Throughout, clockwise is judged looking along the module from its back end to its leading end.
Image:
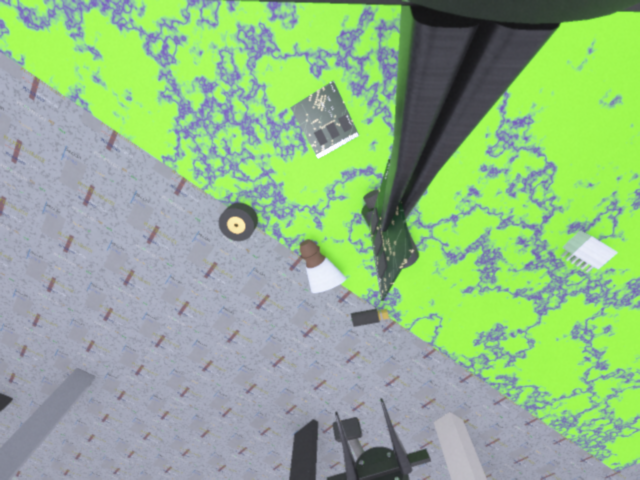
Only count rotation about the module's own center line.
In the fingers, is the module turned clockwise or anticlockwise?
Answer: Anticlockwise

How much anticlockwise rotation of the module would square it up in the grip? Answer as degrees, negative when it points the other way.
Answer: -6

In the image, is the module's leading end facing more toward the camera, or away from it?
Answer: Away
